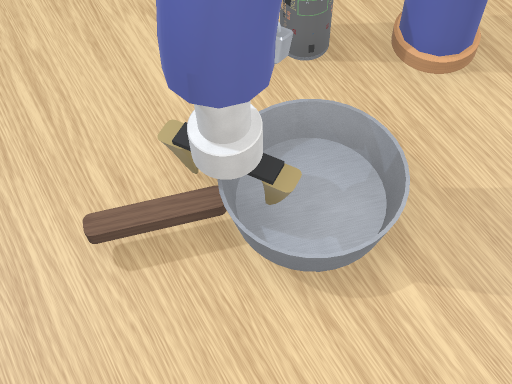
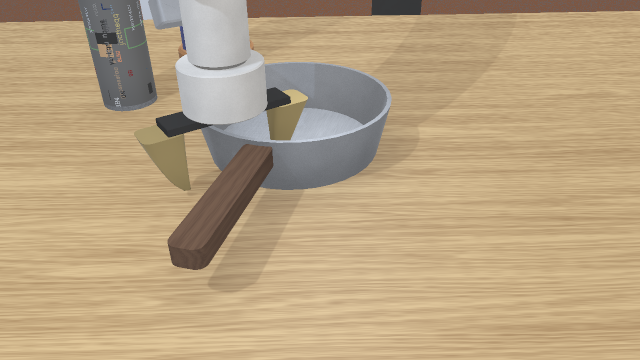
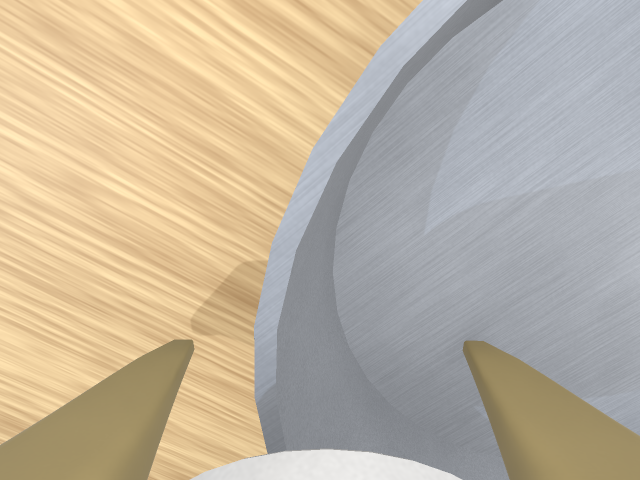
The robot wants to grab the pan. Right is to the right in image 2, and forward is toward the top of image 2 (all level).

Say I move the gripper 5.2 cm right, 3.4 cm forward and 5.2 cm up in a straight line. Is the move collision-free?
No.
